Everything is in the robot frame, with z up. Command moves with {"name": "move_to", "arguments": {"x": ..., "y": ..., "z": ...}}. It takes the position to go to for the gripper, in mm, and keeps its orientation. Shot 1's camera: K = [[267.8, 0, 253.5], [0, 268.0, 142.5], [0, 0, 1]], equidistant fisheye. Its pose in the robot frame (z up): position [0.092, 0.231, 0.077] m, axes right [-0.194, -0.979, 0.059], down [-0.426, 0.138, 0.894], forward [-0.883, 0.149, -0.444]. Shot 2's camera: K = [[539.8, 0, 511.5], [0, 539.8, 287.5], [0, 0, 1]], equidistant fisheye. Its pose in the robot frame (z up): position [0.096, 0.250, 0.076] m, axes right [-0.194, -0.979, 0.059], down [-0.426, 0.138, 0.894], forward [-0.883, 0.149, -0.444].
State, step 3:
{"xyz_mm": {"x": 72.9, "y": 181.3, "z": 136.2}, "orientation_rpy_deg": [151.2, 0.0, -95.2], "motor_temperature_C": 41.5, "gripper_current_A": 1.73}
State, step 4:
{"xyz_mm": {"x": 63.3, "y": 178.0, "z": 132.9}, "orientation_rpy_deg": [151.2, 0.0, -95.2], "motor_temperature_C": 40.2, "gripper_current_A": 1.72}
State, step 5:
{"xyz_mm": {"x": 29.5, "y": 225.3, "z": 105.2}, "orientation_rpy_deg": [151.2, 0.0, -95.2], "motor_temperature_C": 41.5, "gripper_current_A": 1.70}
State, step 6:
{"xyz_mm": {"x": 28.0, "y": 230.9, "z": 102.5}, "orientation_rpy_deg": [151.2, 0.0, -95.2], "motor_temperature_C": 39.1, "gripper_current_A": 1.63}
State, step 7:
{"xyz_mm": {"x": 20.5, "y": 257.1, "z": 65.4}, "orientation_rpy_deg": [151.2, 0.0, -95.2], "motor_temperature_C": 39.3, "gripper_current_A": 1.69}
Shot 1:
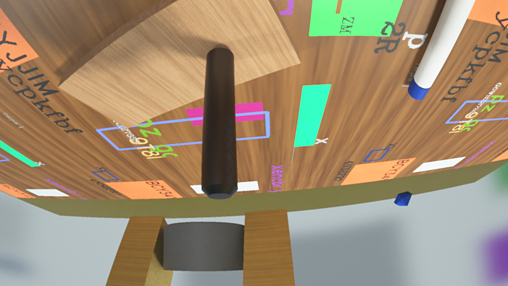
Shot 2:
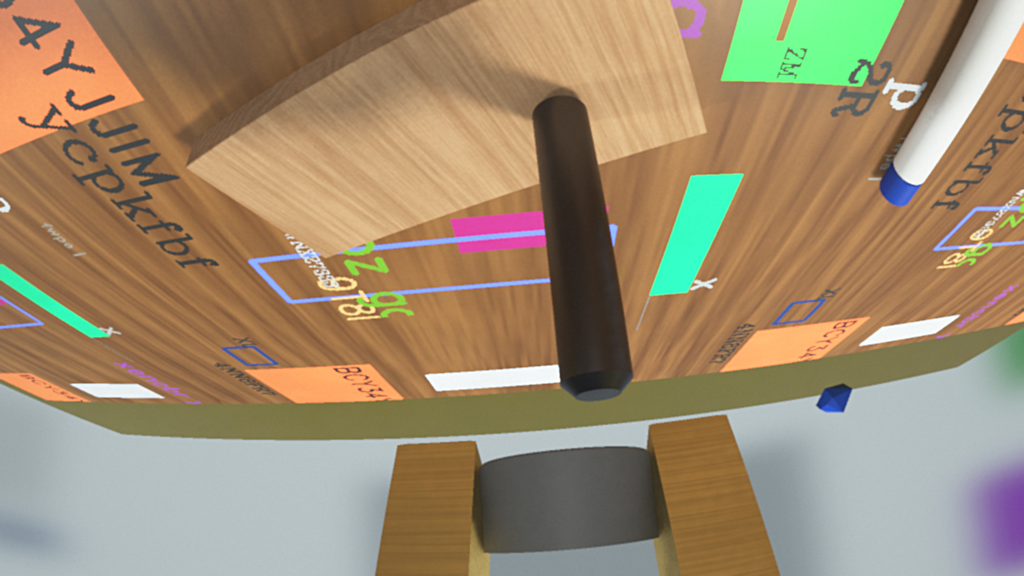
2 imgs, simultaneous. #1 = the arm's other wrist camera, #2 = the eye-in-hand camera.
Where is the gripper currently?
{"x": 20.5, "y": 257.1, "z": 65.4}

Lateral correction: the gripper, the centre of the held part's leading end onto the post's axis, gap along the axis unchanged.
{"name": "move_to", "arguments": {"x": 24.4, "y": 251.7, "z": 65.4}}
